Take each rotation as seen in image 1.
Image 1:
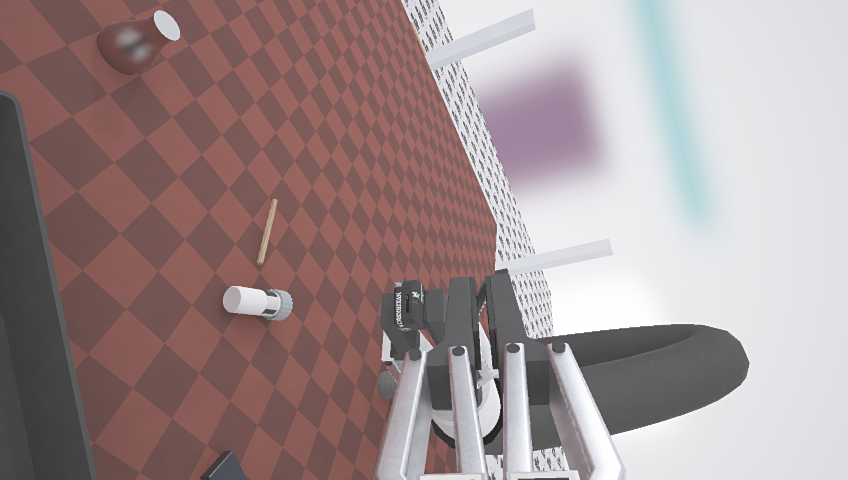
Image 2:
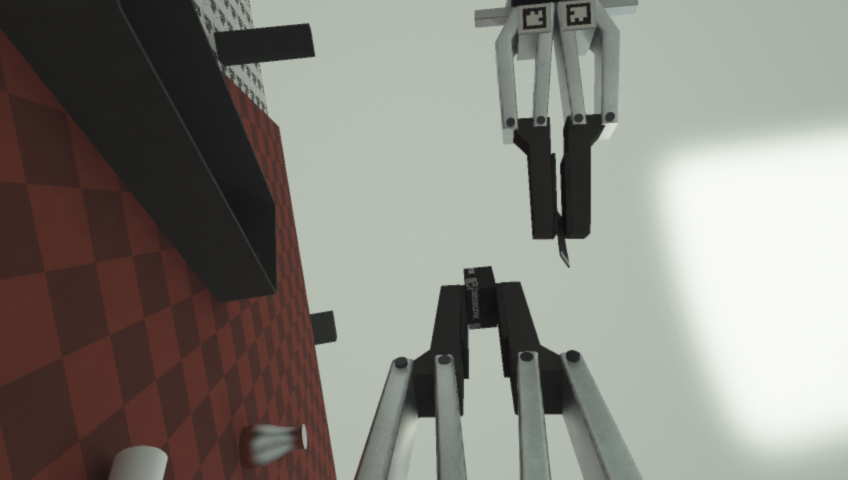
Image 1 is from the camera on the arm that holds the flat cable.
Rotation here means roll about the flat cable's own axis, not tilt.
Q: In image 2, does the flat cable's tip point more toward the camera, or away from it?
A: toward

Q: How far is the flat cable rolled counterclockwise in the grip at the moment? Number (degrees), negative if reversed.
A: -31

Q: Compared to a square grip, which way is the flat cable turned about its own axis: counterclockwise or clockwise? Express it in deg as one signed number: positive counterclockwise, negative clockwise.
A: -31

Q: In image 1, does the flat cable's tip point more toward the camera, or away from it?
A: away
